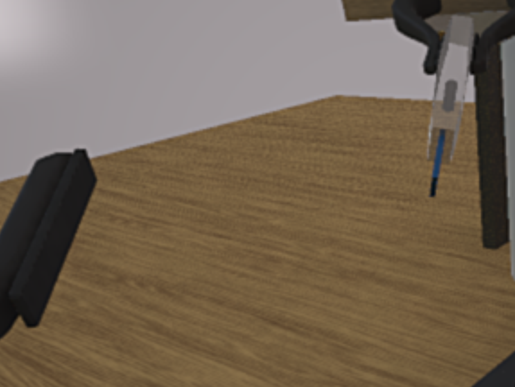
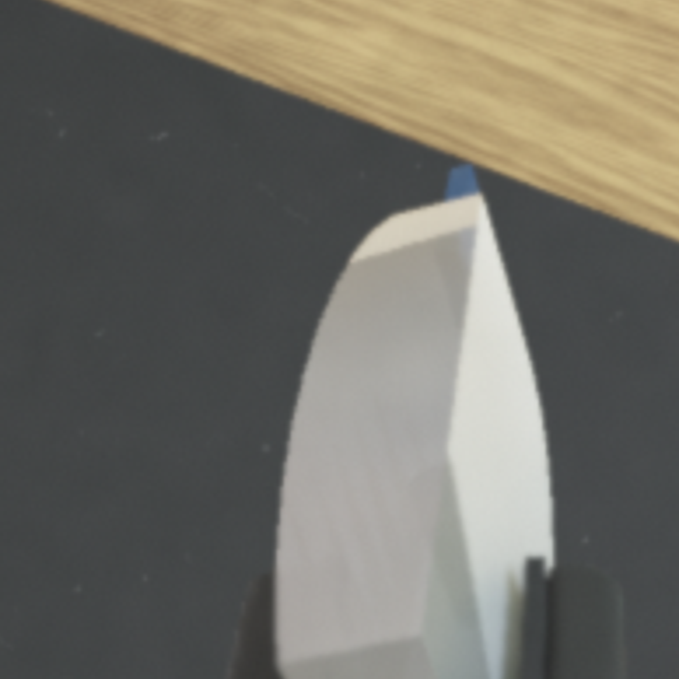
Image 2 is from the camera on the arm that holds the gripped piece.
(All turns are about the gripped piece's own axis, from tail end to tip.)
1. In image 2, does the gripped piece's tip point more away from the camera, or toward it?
Away

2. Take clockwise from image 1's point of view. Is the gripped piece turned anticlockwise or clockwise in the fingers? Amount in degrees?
Clockwise, 14.0°

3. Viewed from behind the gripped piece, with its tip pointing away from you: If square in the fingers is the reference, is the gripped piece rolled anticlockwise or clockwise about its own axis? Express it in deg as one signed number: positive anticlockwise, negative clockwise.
14.0

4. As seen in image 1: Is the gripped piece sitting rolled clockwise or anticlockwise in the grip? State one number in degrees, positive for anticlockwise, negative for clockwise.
-14.0

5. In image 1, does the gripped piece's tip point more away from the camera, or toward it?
Toward
